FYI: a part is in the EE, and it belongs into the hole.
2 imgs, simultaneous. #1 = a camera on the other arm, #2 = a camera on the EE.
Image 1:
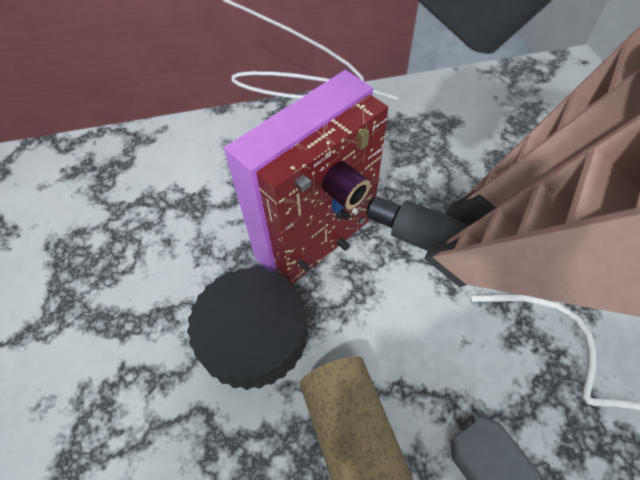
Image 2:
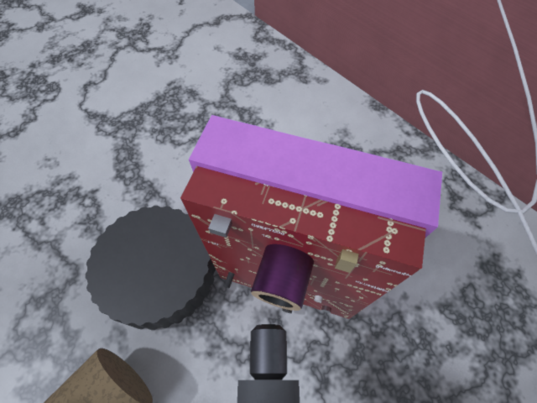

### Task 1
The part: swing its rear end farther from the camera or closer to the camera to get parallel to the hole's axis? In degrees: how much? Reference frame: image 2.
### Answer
farther, 2 degrees

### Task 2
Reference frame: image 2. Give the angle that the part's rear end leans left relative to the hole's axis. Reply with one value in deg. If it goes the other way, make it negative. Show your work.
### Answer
Leading end at [268, 325]
10 mm back along its center line: [268, 363]
If it were straight, that would be at [257, 361]
The difference has a component of 10.9 px right
At about 3.6 px/mm, that's 10.9 / 3.6 = 3.0 mm
Its rear end leans asin(3.0 / 10) = 17° that way, so its leading end points left
Final answer: -17
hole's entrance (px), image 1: [358, 194]
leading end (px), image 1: [369, 206]
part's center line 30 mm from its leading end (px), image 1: [434, 232]
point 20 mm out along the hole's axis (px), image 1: [391, 221]
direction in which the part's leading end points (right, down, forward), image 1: [-0.87, -0.39, 0.29]
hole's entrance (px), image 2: [275, 301]
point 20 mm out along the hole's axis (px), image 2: [254, 372]
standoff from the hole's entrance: 7.2 mm
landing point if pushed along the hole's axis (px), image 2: [275, 302]
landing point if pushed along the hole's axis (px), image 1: [357, 196]
